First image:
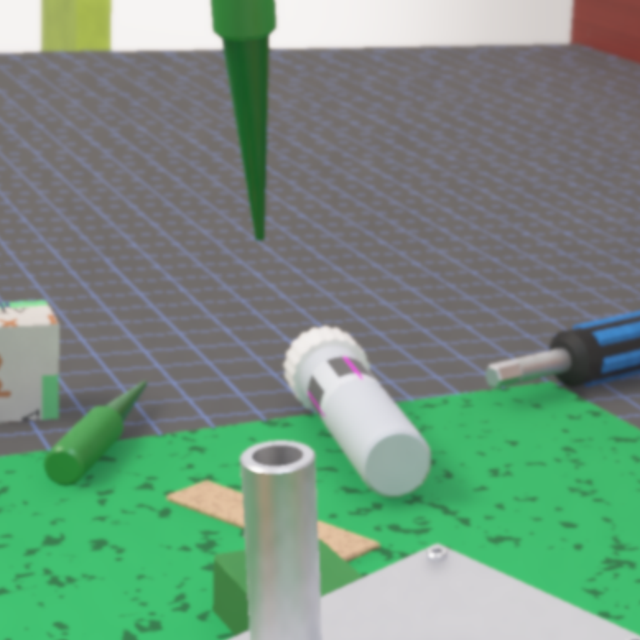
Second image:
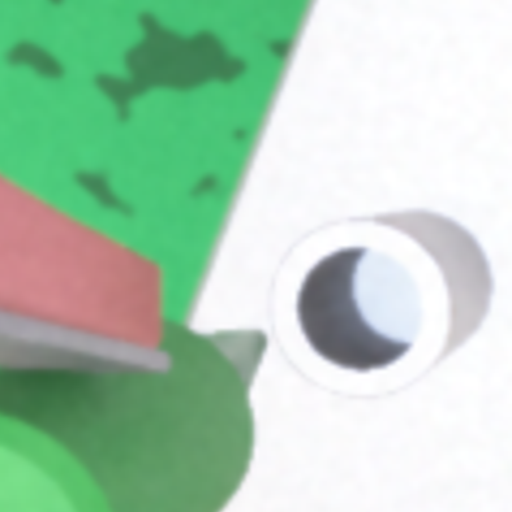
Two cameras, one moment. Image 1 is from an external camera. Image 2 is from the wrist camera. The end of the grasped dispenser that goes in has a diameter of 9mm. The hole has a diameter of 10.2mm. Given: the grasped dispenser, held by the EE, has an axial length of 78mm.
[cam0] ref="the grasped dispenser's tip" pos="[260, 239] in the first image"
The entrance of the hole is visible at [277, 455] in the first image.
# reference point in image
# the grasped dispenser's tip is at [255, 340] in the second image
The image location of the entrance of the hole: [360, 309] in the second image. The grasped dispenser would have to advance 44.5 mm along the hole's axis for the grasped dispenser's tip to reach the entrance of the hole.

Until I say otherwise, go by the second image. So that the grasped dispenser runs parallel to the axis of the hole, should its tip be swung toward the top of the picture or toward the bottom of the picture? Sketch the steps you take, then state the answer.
Tip at [255, 340]
50 mm back along its center line: [102, 454]
If it were straight, that would be at [98, 403]
The difference has a component of 51.4 px toward the bottom of the picture
At about 20.54 px/mm, that's 51.4 / 20.54 = 2.5 mm
Its tail end leans asin(2.5 / 50) = 3° that way, so its tip points toward the top of the picture
Answer: down
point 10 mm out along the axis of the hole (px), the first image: [275, 408]
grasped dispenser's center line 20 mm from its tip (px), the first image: [252, 138]
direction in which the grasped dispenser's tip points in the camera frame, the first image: [0.04, 0.93, 0.37]
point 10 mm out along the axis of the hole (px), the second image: [345, 315]
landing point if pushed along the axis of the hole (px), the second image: [338, 306]
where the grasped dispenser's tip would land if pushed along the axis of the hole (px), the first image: [270, 453]
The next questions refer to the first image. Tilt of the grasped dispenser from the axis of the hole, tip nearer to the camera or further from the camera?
further
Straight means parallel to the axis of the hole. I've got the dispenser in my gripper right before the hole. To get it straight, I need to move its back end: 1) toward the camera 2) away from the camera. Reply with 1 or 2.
2
